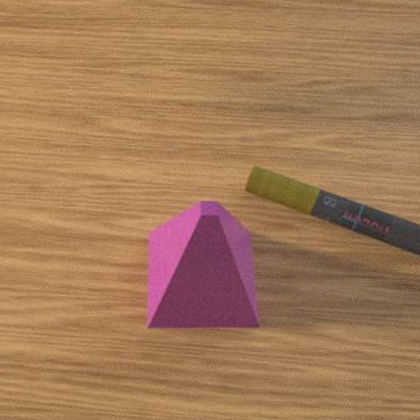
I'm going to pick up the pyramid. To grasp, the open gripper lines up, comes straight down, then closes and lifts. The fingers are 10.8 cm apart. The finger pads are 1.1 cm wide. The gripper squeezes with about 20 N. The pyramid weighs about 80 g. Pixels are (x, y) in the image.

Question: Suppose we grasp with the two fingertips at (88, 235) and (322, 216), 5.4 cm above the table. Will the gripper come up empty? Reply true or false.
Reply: false
